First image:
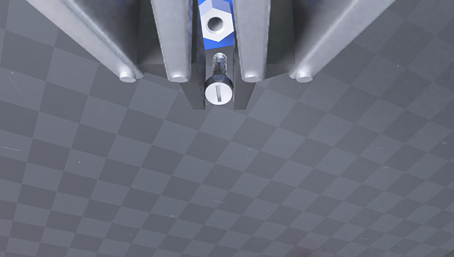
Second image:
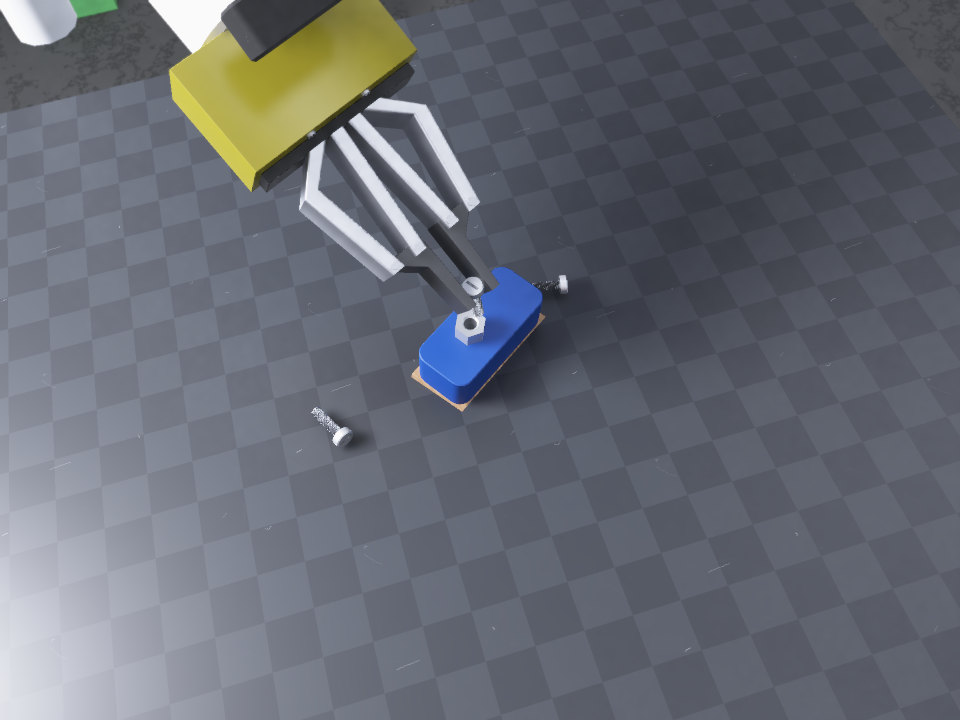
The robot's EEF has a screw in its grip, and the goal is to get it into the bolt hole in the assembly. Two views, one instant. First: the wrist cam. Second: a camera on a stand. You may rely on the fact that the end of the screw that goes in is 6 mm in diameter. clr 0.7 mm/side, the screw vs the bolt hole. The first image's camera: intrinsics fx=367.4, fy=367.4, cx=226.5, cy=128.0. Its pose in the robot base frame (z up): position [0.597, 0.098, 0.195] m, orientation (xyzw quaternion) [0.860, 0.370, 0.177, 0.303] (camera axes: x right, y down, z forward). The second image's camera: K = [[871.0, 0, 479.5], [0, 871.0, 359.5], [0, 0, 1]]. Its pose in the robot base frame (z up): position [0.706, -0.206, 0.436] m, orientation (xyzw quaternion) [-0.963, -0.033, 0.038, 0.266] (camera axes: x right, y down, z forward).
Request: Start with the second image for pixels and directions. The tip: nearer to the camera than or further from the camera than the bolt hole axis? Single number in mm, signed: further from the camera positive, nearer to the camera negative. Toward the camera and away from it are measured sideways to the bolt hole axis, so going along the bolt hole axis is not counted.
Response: -3
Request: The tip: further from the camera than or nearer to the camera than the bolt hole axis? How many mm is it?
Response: 3 mm nearer
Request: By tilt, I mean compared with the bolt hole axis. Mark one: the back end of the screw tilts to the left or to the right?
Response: left
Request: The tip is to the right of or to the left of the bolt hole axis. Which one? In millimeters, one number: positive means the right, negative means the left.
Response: 4
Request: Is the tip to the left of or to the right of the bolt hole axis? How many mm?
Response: 4 mm right
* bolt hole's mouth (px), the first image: [215, 25]
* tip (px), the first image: [219, 58]
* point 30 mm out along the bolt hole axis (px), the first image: [221, 67]
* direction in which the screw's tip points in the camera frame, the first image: [0.00, -0.65, 0.76]
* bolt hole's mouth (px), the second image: [470, 323]
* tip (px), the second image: [478, 312]
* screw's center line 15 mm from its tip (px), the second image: [475, 297]
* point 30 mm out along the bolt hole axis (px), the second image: [472, 295]
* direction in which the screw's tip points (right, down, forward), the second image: [0.12, 0.47, 0.88]
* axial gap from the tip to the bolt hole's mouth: 18 mm
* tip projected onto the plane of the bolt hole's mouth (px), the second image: [477, 328]
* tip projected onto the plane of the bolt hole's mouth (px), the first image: [216, 34]
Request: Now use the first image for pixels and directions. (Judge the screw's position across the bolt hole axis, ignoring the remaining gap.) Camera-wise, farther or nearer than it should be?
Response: Farther
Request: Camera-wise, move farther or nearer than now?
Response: Nearer
